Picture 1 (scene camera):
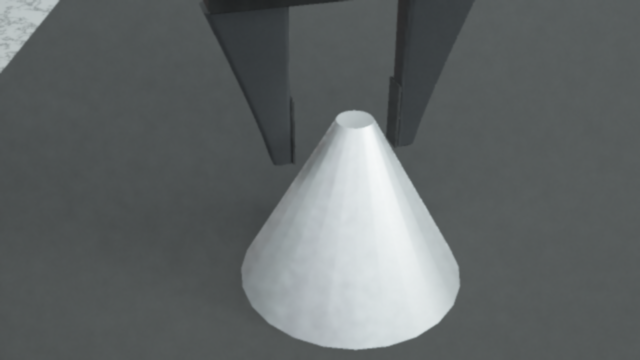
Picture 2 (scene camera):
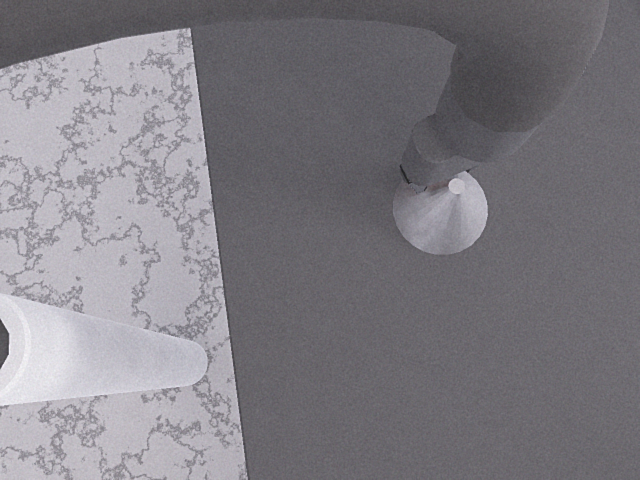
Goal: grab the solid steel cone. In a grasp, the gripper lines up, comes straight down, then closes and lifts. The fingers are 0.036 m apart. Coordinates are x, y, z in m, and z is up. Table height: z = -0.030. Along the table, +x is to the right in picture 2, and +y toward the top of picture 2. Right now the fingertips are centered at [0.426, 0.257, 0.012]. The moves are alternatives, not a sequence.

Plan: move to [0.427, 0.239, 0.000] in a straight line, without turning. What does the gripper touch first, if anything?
The solid steel cone

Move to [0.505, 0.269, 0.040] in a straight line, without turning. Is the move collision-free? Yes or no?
No
